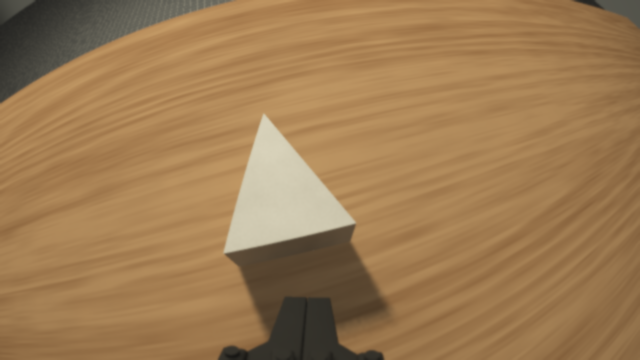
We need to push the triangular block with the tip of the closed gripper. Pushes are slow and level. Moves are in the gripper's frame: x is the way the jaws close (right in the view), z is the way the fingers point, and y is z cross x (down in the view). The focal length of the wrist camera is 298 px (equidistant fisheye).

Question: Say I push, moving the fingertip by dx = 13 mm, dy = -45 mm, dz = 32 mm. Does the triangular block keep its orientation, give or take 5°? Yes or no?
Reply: No

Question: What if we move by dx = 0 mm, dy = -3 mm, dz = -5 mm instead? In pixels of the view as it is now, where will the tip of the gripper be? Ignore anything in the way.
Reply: (305, 310)
